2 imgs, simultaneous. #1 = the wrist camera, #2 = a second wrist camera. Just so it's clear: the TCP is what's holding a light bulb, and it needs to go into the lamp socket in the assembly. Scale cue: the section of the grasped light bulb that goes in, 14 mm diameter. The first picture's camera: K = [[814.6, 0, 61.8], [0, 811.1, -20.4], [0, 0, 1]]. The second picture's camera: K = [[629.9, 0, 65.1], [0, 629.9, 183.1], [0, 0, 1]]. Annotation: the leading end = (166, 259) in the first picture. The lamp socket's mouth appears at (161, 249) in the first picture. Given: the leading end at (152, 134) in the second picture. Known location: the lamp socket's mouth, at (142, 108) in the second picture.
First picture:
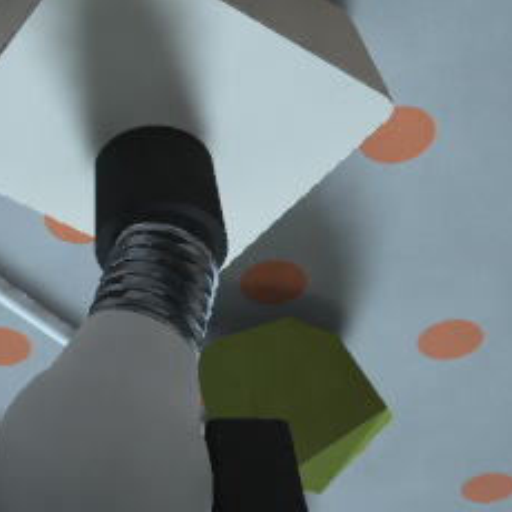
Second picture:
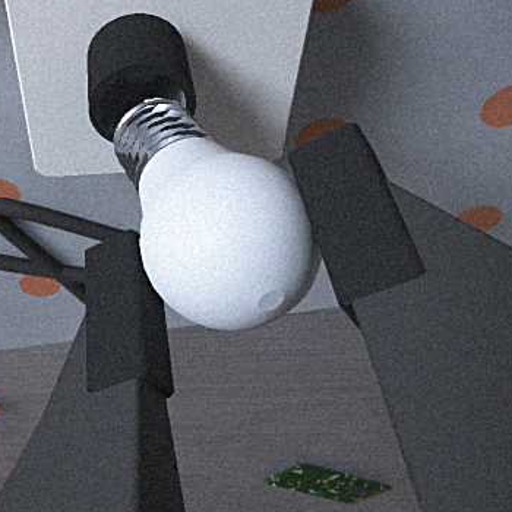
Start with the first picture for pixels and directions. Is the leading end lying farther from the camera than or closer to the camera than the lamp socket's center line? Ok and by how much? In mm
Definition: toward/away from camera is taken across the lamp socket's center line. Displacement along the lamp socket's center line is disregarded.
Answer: closer, 2.6 mm

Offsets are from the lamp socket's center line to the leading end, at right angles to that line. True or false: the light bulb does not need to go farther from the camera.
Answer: False

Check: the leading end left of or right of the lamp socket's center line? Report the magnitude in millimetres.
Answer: right, 0.5 mm

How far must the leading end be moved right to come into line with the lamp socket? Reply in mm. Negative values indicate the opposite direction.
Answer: -0.5

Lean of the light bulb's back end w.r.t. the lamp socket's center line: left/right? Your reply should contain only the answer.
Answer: left

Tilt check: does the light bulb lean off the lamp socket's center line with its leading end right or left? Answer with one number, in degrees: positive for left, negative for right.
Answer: -18
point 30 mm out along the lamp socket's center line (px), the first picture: (183, 480)
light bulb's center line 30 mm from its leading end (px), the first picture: (94, 491)
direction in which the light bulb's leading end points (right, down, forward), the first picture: [0.34, -0.49, 0.81]
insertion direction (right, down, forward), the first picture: [0.03, -0.50, 0.86]
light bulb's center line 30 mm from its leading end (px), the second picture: (233, 247)
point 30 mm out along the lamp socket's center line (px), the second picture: (159, 250)
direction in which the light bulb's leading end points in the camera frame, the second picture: [-0.23, -0.54, 0.81]
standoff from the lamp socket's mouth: 4.0 mm
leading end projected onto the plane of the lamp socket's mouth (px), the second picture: (150, 118)
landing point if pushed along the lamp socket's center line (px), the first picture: (163, 235)

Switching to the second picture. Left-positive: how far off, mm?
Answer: -1.1 mm

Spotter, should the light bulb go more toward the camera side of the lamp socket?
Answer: Yes

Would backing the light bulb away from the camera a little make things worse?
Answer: Yes
